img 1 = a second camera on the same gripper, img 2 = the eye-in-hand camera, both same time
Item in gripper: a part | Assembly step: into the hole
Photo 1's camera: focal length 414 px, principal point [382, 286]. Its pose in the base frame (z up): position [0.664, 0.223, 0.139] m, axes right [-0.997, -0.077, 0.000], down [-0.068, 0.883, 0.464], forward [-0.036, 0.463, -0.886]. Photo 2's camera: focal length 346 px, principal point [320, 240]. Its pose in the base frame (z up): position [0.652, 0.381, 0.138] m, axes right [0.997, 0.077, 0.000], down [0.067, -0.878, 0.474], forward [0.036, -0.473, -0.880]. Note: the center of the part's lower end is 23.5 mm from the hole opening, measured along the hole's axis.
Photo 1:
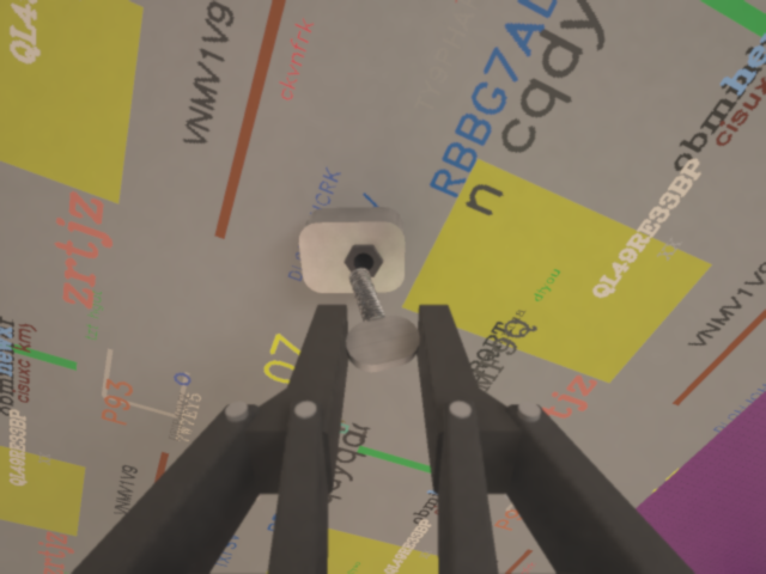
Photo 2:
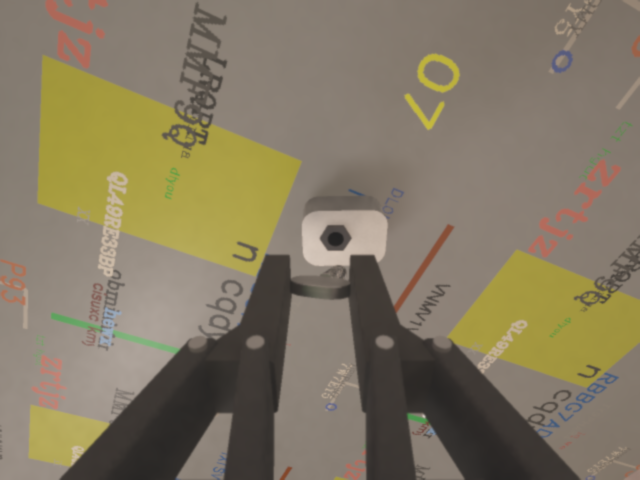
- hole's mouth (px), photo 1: [363, 262]
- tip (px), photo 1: [358, 275]
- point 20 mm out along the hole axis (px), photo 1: [361, 283]
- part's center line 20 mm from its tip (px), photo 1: [373, 317]
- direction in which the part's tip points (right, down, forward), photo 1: [-0.29, -0.74, 0.60]
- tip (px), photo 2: [339, 272]
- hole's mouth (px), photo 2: [335, 239]
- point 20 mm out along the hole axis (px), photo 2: [337, 259]
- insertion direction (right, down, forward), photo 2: [0.00, -0.47, 0.88]
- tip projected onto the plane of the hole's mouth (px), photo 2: [336, 248]
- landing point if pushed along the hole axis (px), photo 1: [361, 250]

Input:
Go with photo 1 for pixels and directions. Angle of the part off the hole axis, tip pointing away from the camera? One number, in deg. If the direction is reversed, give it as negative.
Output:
-21

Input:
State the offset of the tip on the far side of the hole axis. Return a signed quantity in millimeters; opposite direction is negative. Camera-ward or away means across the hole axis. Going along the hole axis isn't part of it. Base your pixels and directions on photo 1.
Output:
-5.2

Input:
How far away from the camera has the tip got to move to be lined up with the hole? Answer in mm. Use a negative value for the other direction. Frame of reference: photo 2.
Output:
-5.4
